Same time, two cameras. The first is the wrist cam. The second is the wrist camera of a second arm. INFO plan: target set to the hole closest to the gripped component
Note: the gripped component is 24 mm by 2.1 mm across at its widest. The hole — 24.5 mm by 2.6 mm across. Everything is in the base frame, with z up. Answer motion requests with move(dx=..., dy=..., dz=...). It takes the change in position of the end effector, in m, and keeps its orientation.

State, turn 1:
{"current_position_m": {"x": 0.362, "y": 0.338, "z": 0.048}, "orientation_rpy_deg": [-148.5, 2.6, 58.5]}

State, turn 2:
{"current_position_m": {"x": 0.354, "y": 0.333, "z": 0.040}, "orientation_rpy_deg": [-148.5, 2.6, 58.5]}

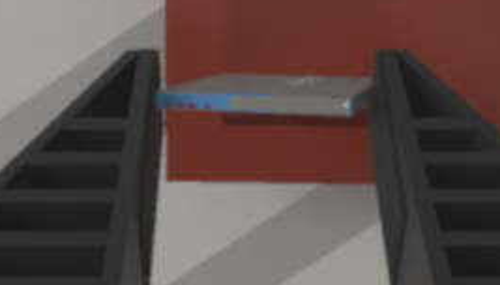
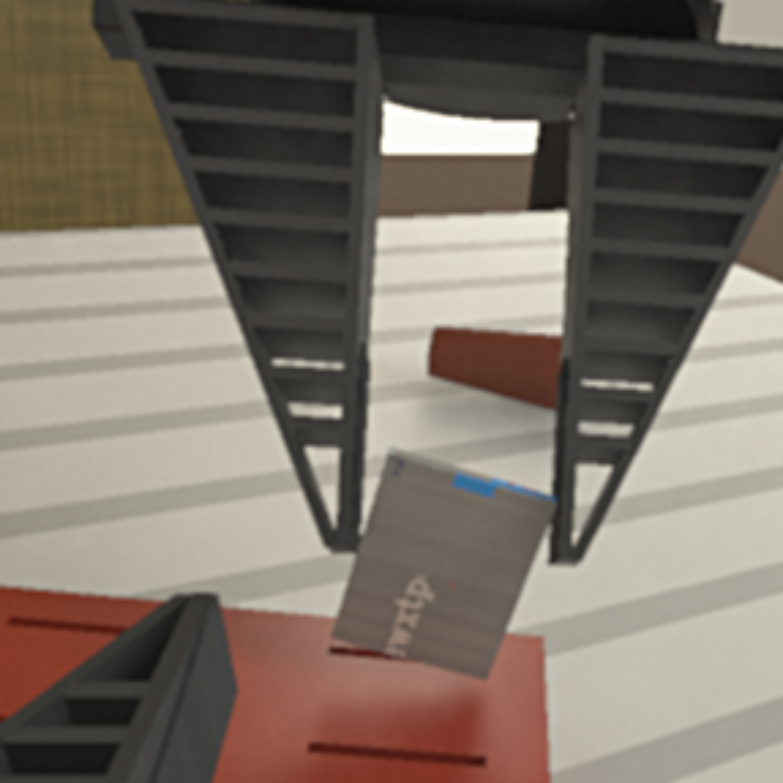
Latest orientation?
[-148.5, 2.6, 58.5]
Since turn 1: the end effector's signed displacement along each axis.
{"x": -0.008, "y": -0.005, "z": -0.008}
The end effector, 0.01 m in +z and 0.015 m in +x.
move(dx=0.015, dy=0.000, dz=0.010)
